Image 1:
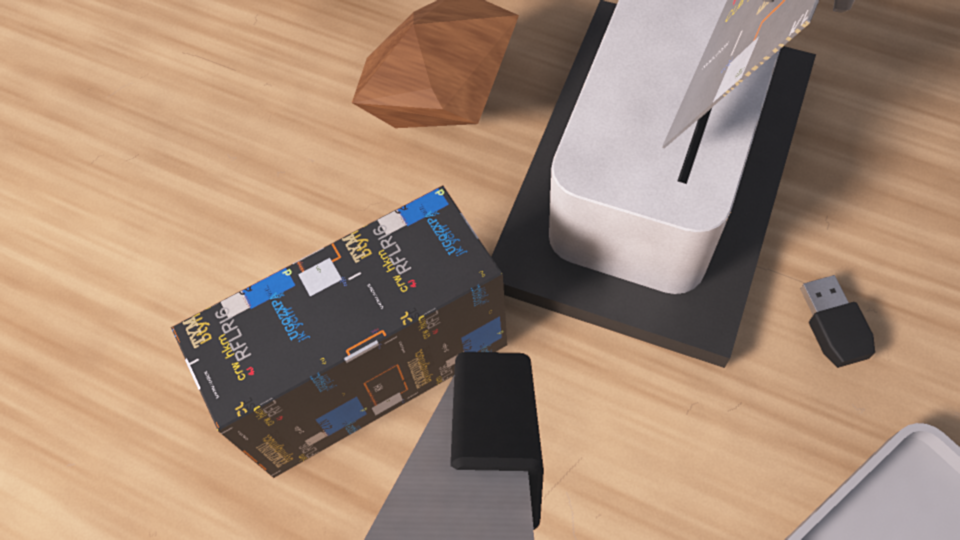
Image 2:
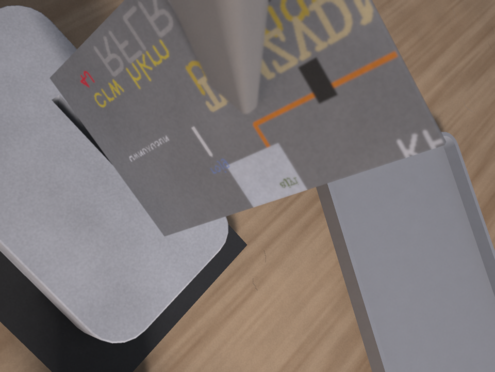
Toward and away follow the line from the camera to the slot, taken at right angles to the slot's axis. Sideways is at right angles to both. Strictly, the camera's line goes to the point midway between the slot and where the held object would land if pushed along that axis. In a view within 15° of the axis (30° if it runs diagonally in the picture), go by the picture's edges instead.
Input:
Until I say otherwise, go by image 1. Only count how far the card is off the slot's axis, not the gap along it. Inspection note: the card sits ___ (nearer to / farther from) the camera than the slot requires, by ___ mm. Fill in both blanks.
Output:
Farther from, 1 mm
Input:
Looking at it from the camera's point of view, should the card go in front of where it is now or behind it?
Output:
front
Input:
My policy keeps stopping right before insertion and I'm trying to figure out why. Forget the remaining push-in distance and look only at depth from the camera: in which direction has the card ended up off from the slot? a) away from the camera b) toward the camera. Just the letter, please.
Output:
a
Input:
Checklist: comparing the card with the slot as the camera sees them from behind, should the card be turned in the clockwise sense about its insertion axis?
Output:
No
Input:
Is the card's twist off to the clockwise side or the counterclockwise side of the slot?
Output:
clockwise
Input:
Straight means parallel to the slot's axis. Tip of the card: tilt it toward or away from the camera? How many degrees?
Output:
Toward, 11.8°
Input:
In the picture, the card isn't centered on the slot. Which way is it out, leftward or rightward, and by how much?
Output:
Leftward, 6 mm
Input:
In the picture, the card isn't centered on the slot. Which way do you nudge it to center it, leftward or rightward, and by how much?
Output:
Rightward, 6 mm
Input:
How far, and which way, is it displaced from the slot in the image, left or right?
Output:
6 mm left
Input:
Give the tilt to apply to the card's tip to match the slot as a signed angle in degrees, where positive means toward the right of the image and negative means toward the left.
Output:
+15.8°
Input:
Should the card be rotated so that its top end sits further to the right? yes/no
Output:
no
